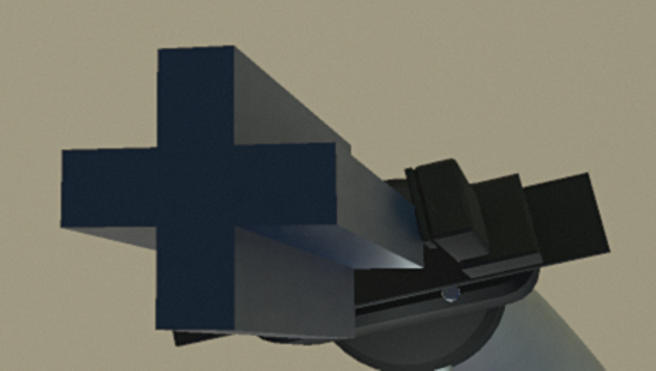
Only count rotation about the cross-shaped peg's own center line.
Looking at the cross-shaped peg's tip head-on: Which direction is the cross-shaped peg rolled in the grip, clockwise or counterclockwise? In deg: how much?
clockwise, 12°
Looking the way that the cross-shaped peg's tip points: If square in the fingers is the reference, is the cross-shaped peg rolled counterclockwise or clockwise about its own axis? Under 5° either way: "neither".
counterclockwise
